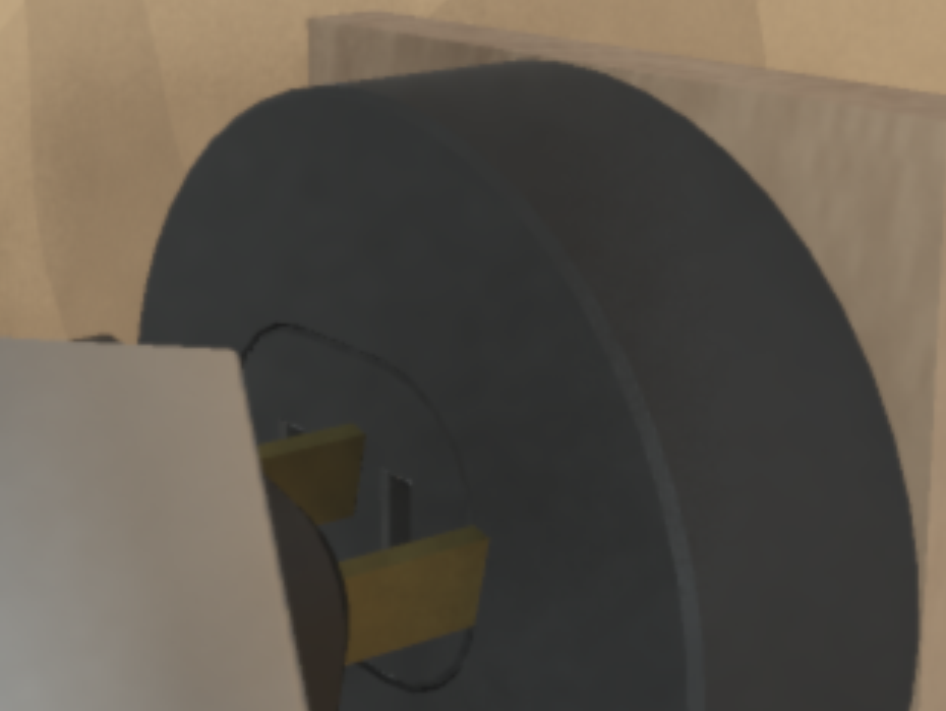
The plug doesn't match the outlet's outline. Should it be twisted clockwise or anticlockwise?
anticlockwise
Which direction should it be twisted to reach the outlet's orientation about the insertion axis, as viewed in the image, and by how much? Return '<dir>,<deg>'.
counterclockwise,13
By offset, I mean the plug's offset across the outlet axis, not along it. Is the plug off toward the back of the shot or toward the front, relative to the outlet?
Toward the front
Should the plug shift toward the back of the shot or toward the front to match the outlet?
Toward the back
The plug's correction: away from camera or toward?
Away from the camera.
